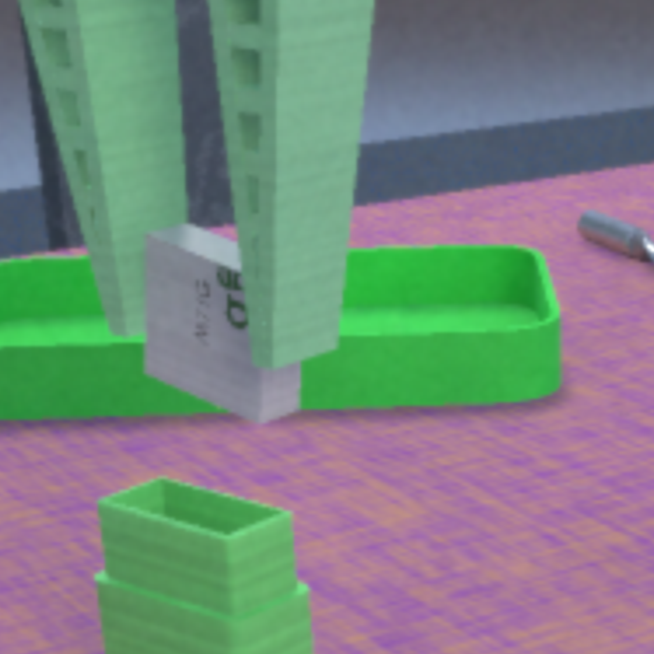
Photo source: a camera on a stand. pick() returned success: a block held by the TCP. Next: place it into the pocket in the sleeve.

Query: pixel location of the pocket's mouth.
[193, 505]
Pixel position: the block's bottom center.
[221, 391]
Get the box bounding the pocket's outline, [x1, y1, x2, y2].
[103, 478, 284, 535]
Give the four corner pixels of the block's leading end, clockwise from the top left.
[145, 373], [185, 360], [298, 410], [259, 424]
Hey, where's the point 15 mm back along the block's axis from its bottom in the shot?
[223, 304]
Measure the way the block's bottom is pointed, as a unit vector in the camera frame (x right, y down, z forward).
[-0.11, 0.83, 0.54]
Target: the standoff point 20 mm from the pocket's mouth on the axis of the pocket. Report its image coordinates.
[182, 396]
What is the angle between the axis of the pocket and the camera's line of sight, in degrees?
71 degrees
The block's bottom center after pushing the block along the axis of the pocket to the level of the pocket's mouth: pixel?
[234, 532]
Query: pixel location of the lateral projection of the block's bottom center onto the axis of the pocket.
[179, 369]
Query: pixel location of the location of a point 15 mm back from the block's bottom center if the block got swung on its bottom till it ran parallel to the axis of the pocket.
[213, 301]
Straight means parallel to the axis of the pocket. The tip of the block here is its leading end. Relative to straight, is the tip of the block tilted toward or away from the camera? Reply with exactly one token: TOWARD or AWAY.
AWAY
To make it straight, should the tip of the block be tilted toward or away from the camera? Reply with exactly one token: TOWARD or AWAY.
TOWARD
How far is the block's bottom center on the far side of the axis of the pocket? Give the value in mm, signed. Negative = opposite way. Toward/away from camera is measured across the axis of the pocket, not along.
-15
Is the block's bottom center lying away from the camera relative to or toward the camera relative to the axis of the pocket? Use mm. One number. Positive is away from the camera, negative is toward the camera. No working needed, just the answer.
-15
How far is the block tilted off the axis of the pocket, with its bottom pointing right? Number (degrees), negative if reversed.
-6
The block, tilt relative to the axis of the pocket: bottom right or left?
Left
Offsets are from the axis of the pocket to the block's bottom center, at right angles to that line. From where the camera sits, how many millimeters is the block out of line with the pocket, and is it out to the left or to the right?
7 mm, to the right
